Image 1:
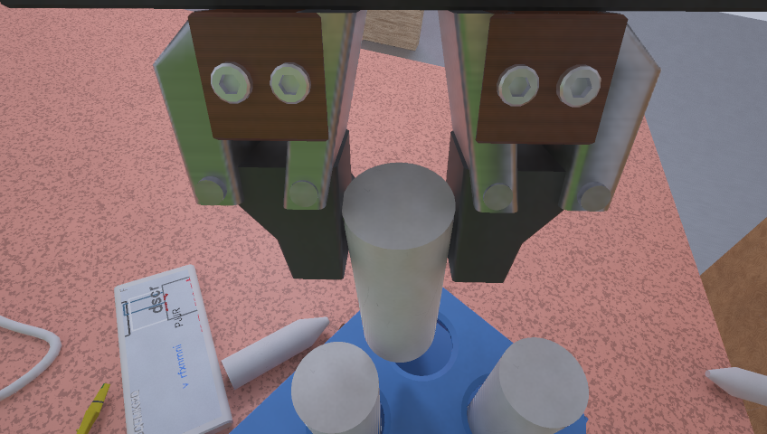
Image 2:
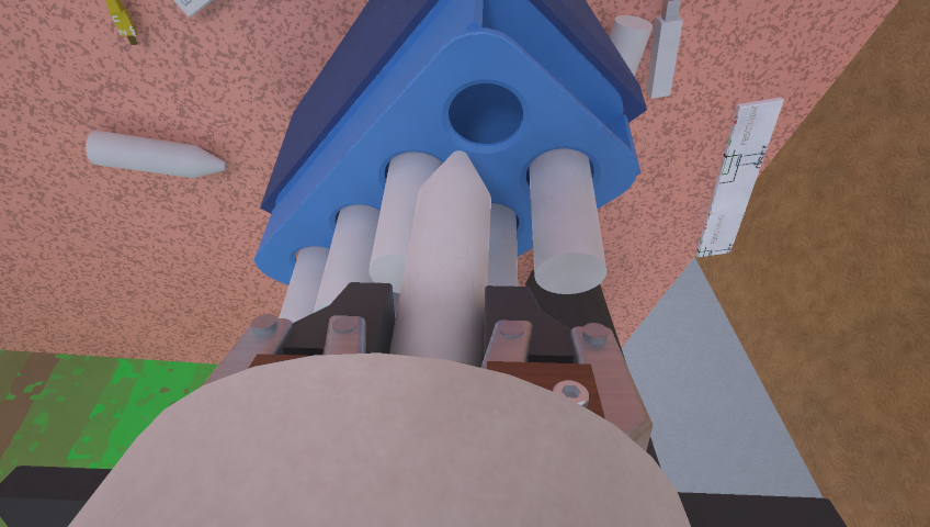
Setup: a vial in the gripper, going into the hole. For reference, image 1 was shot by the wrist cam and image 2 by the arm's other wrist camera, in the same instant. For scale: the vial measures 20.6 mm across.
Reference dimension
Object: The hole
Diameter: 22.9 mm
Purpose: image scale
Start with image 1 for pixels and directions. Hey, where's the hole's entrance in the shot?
[420, 341]
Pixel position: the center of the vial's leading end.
[399, 349]
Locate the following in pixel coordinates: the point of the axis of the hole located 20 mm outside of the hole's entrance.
[424, 318]
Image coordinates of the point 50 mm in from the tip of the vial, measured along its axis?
[398, 269]
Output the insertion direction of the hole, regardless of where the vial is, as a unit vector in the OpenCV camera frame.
[0.01, 0.60, 0.80]
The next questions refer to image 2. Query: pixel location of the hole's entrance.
[485, 119]
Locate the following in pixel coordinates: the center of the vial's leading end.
[459, 157]
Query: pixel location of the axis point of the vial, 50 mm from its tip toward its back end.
[443, 293]
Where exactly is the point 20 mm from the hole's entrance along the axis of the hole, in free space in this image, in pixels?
[484, 163]
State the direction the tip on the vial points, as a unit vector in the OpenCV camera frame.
[0.07, -0.79, 0.61]
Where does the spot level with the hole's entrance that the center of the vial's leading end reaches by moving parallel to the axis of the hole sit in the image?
[461, 136]
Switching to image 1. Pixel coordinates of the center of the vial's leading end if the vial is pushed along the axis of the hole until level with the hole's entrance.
[398, 359]
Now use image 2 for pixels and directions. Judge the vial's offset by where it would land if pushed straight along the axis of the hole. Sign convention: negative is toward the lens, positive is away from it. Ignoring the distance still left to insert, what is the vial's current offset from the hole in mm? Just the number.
7
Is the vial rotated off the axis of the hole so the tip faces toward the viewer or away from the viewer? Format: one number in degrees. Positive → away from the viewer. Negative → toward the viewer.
1
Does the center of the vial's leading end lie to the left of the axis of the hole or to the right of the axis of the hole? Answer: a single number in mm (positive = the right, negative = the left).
-7
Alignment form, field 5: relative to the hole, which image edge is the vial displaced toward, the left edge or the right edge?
Left edge
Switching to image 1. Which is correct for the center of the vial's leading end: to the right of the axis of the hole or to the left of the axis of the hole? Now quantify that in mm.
left, 7 mm
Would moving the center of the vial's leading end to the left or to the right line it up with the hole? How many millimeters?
right, 7 mm
